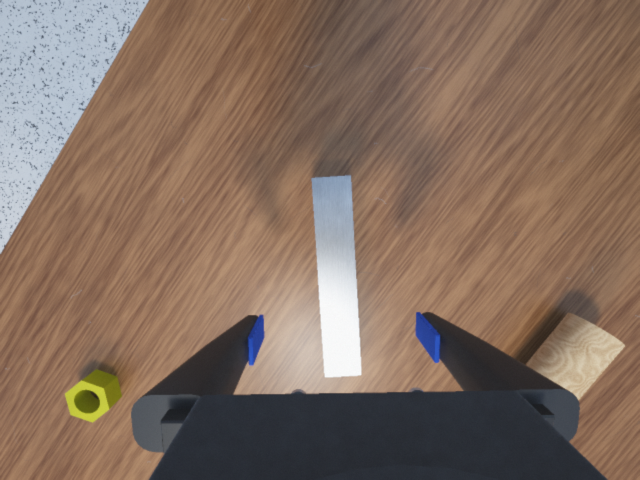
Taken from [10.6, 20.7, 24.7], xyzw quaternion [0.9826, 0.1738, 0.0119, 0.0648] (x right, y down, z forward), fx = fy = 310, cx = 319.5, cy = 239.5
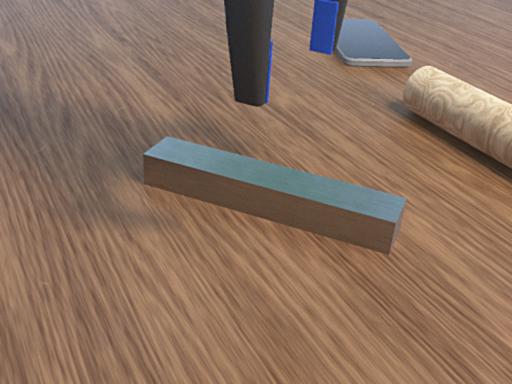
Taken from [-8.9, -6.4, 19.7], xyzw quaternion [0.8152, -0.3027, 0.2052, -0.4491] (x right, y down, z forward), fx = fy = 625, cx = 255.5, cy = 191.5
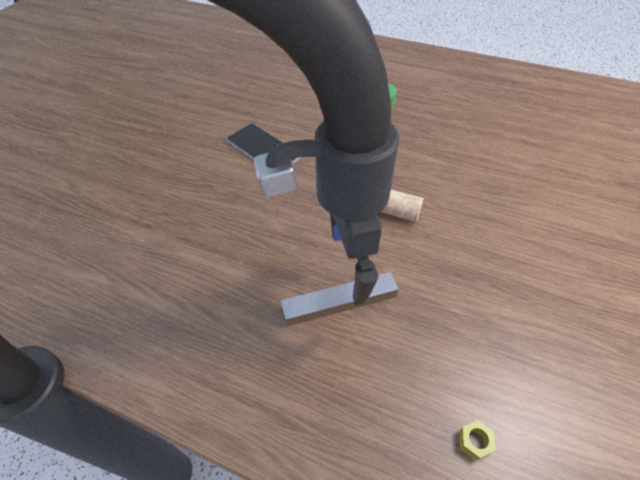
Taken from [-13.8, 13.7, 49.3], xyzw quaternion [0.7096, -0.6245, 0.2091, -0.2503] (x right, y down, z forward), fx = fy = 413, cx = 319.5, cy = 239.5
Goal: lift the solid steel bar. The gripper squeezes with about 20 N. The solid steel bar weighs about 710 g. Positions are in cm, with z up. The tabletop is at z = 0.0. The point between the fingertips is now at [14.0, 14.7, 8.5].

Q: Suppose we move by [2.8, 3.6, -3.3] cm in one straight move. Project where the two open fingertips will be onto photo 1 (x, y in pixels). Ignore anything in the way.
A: [332, 268] and [461, 266]

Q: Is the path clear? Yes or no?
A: Yes

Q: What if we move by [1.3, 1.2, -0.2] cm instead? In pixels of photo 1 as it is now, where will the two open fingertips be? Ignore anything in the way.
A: [294, 311] and [444, 309]

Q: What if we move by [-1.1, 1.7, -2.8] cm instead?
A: [264, 277] and [396, 275]

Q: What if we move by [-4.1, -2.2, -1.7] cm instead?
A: [193, 324] and [330, 322]

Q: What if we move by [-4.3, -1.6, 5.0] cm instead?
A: [123, 379] and [336, 376]

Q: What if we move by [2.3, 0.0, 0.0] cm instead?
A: [303, 339] and [454, 337]

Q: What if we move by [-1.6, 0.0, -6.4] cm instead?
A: [259, 284] and [370, 282]

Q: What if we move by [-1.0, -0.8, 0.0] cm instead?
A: [241, 332] and [392, 330]
